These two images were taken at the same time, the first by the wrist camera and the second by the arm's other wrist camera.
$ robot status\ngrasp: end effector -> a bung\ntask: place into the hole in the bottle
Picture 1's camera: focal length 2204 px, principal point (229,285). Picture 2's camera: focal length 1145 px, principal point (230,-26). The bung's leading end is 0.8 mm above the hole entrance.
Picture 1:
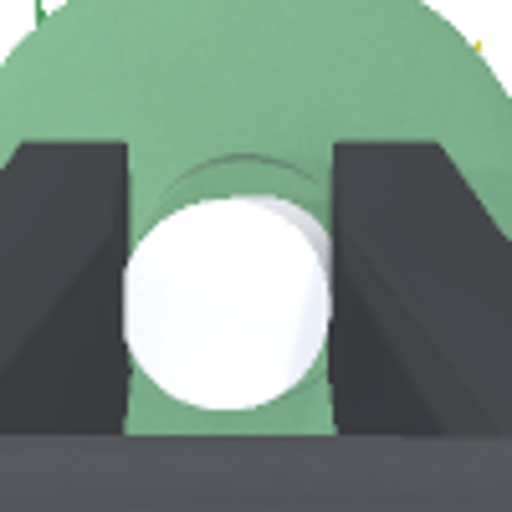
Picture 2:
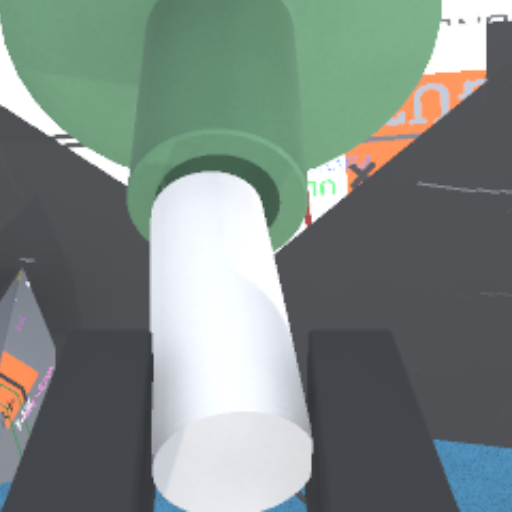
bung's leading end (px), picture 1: (261,271)
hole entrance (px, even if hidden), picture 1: (247,283)
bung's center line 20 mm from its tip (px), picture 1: (240,290)
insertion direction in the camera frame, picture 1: [0.00, -0.08, 1.00]
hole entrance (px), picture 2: (217,202)
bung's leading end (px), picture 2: (206,214)
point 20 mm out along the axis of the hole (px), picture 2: (215,340)
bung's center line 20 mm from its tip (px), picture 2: (222,353)
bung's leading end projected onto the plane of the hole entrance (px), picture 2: (207,210)
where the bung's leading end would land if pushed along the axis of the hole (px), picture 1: (261,271)
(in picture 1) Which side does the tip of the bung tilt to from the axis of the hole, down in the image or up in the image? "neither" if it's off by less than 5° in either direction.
neither
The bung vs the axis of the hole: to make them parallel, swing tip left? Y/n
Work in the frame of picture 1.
yes
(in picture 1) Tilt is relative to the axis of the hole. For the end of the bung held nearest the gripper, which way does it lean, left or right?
left
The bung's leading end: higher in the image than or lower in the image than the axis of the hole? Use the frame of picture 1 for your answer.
higher
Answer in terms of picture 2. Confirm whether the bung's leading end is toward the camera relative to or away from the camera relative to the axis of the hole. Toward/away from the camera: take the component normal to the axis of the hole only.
away
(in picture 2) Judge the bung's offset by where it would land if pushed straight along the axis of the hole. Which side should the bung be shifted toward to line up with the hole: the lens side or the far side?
the lens side
